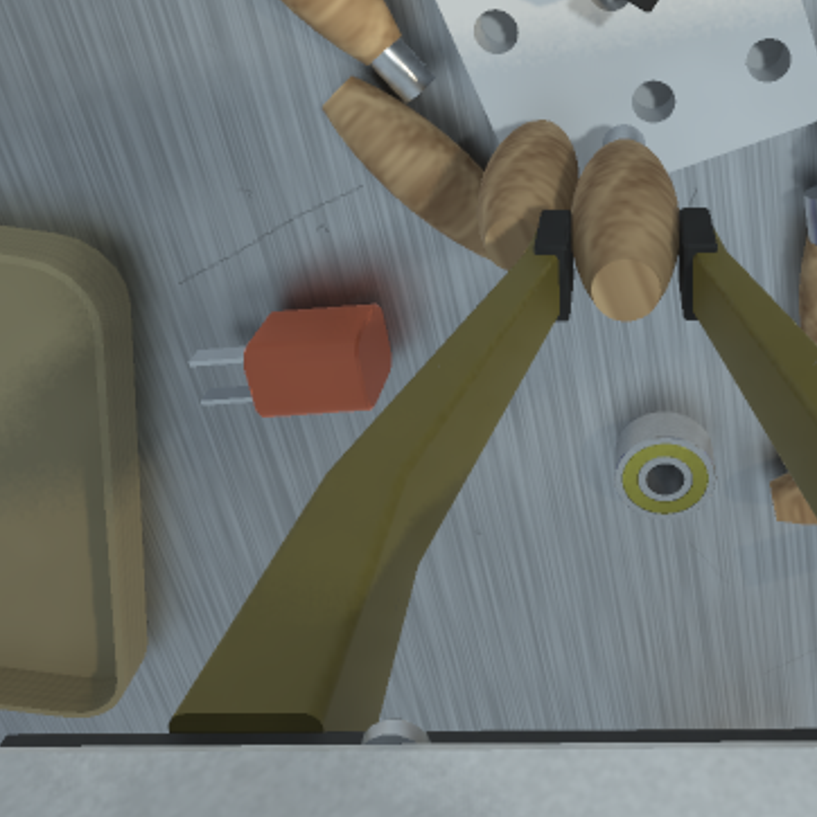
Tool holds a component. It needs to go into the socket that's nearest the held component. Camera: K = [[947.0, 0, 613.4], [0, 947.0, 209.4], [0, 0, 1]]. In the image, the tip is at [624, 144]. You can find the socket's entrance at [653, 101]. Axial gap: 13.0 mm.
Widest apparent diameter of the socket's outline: 44 px
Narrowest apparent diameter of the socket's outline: 42 px
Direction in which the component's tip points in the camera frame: [0.01, -0.38, 0.92]
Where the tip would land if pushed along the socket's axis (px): [624, 127]
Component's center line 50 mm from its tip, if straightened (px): [622, 228]
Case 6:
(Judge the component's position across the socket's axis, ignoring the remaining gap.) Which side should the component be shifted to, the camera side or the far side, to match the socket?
The camera side, 7 mm.
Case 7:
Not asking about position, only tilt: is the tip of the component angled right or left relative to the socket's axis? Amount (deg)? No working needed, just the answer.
Left, 1°
